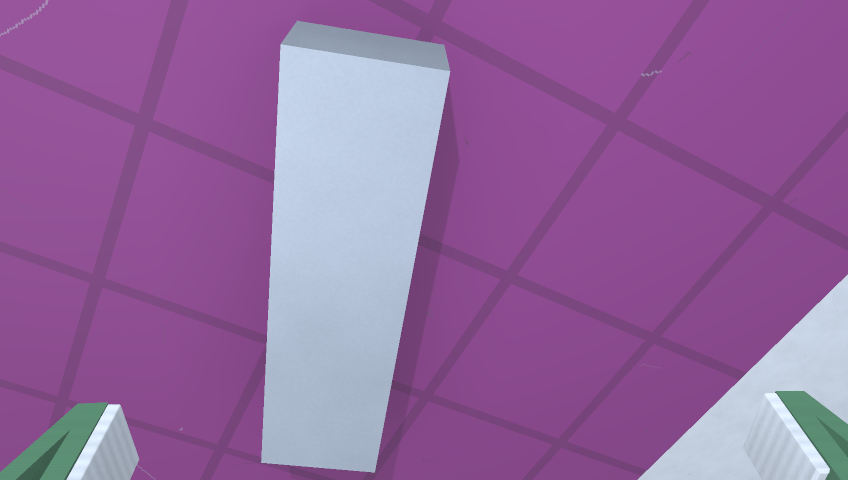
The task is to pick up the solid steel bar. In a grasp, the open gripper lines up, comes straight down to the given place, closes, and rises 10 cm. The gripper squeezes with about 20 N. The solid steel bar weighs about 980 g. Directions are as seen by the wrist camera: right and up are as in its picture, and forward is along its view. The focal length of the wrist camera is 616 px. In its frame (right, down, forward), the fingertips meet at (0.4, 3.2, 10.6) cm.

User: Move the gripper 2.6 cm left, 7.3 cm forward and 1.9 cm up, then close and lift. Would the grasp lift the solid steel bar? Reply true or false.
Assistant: true

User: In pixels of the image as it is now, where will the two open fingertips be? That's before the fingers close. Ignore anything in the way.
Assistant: (159, 286) and (529, 281)
